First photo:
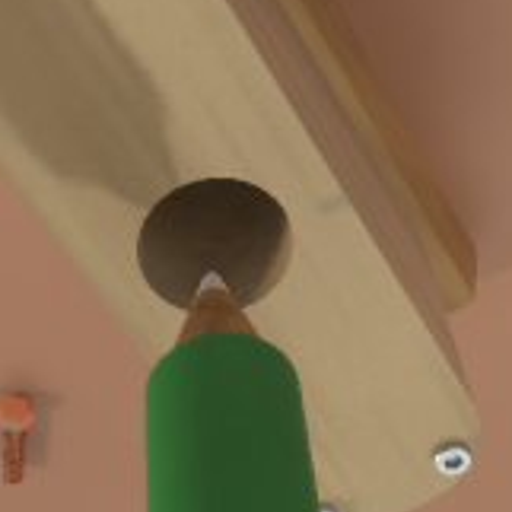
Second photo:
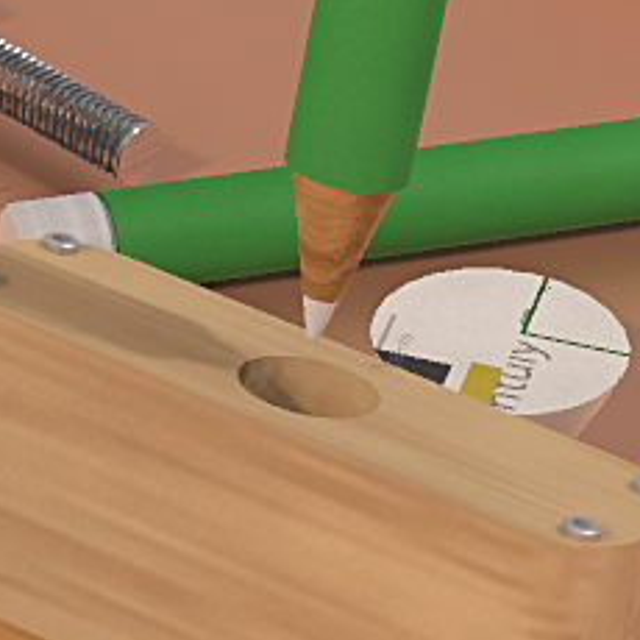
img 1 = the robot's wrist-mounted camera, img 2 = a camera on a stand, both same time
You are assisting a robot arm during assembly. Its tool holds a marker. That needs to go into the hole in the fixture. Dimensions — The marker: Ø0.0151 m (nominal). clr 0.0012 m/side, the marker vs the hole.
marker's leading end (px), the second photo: (312, 336)
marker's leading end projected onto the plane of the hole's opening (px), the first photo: (208, 247)
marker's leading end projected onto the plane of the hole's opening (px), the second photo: (302, 386)
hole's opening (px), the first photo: (215, 248)
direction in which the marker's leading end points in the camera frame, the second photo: [-0.19, 0.92, 0.35]
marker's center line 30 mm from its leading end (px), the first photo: (226, 449)
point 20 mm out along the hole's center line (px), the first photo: (225, 351)
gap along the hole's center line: 7 mm
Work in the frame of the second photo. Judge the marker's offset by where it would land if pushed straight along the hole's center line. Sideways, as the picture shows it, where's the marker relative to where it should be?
Too far left
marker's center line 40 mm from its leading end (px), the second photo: (376, 23)
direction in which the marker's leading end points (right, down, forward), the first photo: [0.04, -0.67, 0.74]
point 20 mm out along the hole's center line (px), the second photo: (341, 233)
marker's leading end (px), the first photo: (211, 278)
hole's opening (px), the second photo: (308, 386)
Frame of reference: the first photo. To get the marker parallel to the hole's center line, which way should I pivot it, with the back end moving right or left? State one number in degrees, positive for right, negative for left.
0
